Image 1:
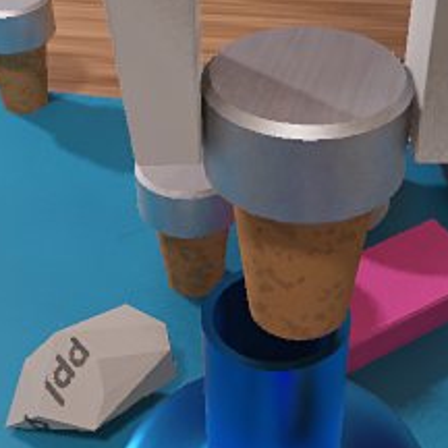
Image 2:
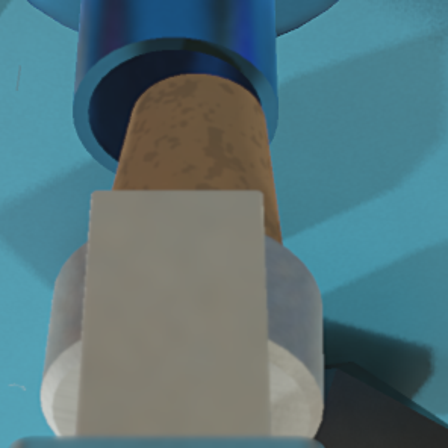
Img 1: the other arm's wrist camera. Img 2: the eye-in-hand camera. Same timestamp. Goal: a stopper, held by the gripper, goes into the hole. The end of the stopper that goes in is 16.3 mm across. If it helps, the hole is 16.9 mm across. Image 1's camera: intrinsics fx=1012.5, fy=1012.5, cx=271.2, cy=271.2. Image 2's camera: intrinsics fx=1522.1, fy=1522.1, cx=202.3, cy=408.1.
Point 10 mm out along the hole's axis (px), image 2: (173, 192)
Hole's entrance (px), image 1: (276, 314)

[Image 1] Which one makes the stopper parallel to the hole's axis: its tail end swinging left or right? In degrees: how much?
0°

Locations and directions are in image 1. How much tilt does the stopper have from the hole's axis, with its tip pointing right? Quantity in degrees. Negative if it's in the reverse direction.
0
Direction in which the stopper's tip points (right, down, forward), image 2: [0.04, -0.81, 0.58]
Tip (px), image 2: (198, 125)
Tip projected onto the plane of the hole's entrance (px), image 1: (297, 326)

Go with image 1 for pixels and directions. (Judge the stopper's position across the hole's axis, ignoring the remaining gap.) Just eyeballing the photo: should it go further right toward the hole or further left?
It should go further left.

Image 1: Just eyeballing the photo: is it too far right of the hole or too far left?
It's too far right.

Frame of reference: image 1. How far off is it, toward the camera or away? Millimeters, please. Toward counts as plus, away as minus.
+2.1 mm

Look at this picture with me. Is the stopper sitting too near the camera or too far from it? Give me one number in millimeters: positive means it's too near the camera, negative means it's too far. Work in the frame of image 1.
+2.1 mm
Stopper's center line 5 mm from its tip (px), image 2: (196, 163)
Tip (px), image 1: (298, 305)
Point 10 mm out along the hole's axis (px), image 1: (277, 258)

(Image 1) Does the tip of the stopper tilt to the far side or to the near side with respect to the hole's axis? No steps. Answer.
Near side
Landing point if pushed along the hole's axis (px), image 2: (198, 95)
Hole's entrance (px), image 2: (175, 117)

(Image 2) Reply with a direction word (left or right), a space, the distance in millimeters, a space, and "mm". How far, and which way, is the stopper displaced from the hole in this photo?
right 2.2 mm

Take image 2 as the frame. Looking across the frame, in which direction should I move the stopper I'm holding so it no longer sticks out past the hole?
To the left.

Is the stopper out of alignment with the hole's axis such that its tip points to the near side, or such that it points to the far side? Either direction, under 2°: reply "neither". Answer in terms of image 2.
neither
